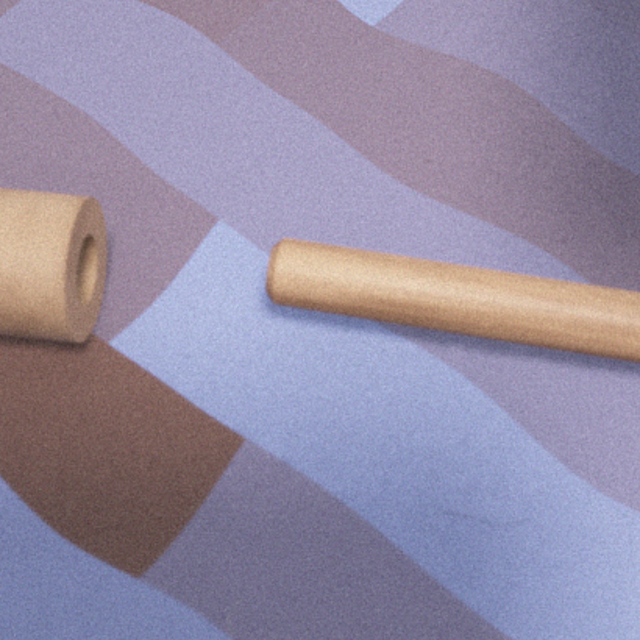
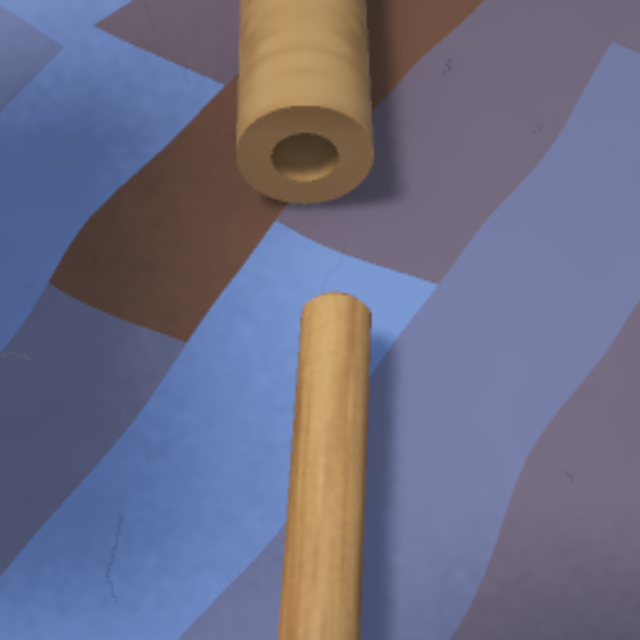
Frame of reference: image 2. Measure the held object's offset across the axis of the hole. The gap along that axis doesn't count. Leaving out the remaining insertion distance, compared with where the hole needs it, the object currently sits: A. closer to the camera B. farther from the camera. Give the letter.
B
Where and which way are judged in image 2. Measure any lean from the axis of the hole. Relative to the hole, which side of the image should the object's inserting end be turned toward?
Left
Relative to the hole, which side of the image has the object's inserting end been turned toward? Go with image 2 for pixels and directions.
Right
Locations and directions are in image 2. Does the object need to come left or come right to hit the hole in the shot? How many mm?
Left, 3 mm
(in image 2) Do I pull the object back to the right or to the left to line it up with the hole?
left
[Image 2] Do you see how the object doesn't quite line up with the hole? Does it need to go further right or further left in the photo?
It needs to go further left.
